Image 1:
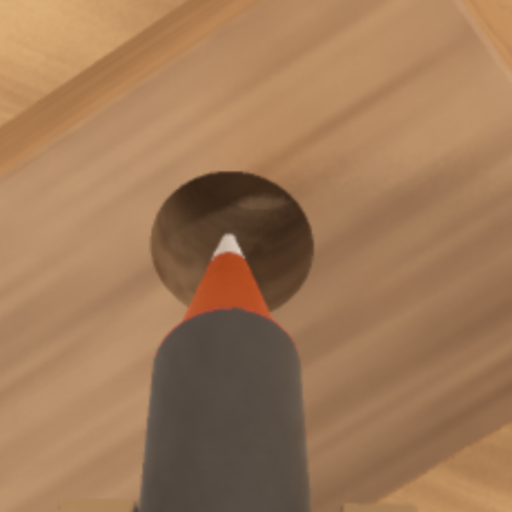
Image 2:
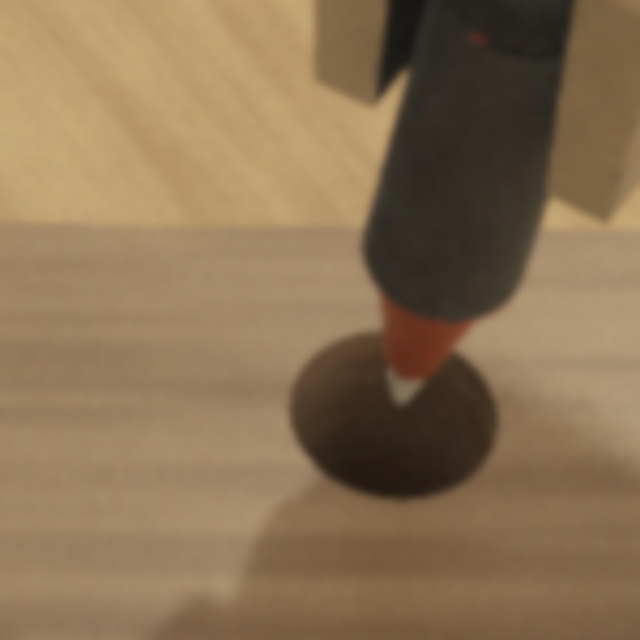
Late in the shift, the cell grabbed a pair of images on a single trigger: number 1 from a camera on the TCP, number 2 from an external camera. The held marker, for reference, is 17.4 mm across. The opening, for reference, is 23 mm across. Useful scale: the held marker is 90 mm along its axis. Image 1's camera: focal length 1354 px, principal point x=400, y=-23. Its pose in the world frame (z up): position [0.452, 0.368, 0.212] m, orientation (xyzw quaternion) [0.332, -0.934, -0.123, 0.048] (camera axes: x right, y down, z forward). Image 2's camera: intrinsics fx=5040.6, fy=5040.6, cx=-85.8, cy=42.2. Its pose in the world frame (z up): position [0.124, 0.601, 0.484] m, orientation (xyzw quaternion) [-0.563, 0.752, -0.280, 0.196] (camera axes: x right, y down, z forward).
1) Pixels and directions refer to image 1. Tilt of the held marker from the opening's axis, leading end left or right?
Left

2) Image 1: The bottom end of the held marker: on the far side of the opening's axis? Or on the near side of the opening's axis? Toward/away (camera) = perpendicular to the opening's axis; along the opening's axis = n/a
Near side

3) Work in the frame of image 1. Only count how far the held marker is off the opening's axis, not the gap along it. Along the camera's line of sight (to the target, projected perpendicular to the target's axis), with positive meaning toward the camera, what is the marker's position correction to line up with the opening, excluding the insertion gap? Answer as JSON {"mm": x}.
{"mm": -1.5}

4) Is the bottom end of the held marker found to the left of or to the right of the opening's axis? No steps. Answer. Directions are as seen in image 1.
Left

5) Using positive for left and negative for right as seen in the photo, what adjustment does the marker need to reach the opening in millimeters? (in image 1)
-0.7 mm

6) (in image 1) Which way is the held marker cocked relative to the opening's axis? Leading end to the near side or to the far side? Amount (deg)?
Near side, 2°

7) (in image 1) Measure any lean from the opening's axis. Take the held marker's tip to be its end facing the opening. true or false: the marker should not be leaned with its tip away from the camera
false
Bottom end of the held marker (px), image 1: x=228, y=239
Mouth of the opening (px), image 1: x=232, y=246
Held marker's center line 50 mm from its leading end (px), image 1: x=225, y=483
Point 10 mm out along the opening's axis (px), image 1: x=223, y=280
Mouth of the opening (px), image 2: x=393, y=414
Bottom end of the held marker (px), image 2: x=399, y=395
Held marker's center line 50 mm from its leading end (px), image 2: x=474, y=153
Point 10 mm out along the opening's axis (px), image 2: x=402, y=359
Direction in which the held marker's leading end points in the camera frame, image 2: [-0.07, 0.55, 0.83]
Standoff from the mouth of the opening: 1.2 mm
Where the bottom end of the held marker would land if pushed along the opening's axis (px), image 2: x=398, y=402
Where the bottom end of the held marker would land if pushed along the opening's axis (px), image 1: x=229, y=235

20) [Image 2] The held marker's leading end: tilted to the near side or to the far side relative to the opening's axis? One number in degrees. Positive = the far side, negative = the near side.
6

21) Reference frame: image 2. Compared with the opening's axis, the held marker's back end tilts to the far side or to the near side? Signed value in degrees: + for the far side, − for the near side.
-6
